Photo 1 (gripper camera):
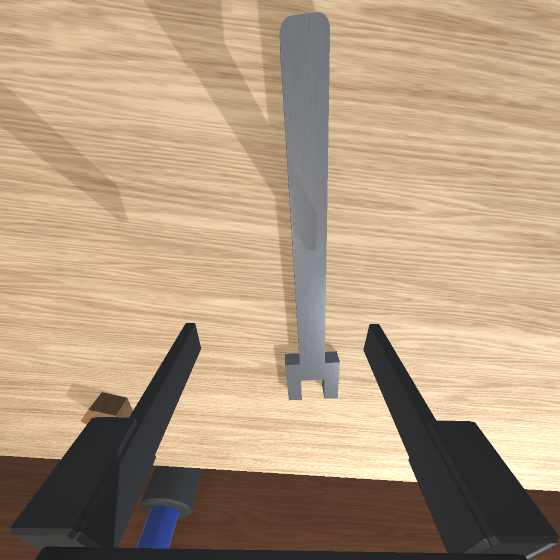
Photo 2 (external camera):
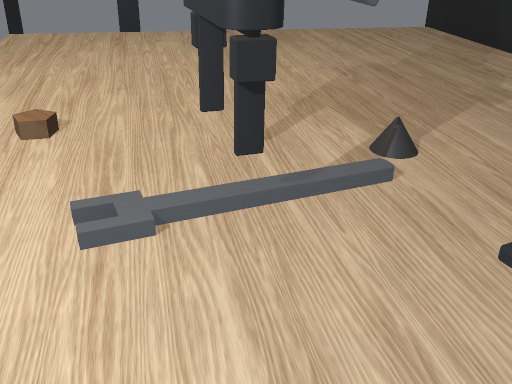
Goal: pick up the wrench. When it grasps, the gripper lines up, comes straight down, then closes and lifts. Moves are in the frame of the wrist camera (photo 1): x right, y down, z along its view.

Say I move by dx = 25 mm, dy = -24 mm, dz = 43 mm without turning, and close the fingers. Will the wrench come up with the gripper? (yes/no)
yes

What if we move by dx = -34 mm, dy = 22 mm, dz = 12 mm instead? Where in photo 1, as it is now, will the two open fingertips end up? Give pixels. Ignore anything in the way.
(156, 363) and (309, 364)
